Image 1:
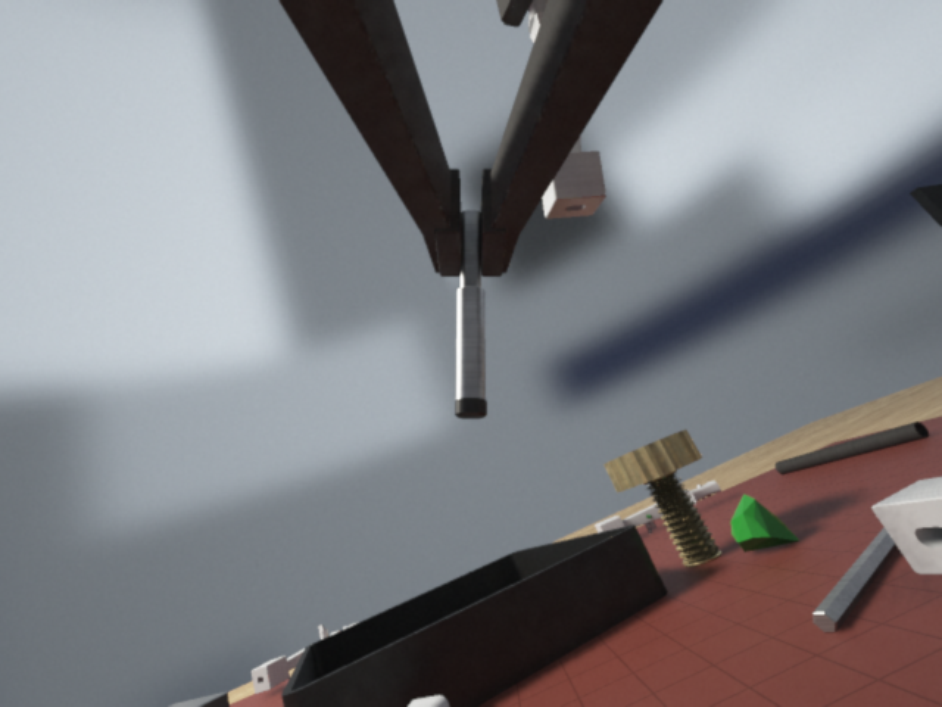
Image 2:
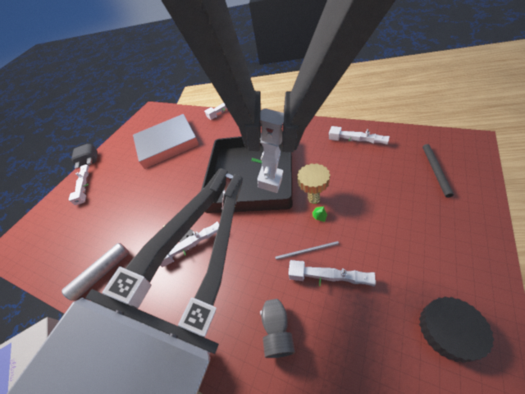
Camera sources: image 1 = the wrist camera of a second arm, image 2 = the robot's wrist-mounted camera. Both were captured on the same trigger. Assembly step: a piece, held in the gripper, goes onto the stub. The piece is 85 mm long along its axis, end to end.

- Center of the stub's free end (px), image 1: (471, 213)
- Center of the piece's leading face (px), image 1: (574, 208)
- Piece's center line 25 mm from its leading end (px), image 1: (564, 136)
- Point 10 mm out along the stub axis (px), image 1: (471, 187)
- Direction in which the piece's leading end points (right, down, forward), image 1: [0.11, 0.99, -0.12]
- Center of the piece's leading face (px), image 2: (270, 182)
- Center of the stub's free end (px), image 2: (229, 176)
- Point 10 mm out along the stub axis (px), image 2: (230, 168)
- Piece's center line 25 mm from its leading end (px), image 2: (270, 169)
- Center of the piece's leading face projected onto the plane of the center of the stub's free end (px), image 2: (268, 186)
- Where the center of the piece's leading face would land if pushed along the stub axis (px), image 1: (576, 223)
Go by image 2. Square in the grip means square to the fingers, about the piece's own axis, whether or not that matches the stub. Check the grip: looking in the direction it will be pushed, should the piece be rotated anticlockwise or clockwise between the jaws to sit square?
It should be rotated anticlockwise between the jaws.
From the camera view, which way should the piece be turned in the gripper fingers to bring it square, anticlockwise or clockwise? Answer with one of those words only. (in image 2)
anticlockwise
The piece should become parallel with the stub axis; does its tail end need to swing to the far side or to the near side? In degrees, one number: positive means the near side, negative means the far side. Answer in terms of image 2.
-13
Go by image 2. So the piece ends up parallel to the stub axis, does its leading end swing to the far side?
No
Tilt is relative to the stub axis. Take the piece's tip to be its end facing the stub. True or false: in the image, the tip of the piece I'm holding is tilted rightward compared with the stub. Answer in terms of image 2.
True
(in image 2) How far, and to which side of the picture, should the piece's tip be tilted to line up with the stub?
9° to the left
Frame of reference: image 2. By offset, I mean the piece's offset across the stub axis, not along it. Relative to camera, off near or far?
Near
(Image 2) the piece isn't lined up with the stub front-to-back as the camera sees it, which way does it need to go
back, away from the camera
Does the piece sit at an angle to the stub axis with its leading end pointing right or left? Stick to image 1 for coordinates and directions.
Right
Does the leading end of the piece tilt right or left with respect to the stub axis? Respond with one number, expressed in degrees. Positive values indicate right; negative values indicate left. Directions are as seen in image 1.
4
